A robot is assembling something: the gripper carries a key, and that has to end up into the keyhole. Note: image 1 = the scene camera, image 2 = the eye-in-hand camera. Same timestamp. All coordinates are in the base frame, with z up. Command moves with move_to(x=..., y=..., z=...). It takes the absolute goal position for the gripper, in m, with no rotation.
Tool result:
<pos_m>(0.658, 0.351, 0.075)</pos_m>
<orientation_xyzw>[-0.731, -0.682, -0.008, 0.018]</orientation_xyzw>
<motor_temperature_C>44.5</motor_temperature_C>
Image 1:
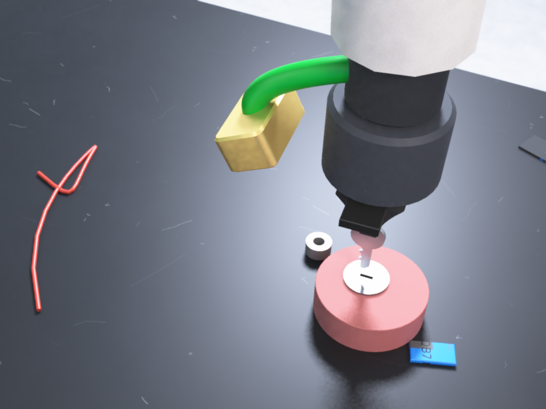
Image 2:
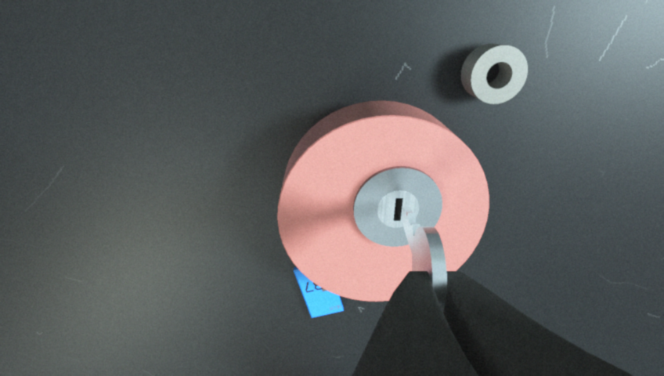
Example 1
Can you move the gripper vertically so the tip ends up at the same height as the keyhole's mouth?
move_to(x=0.658, y=0.351, z=0.068)
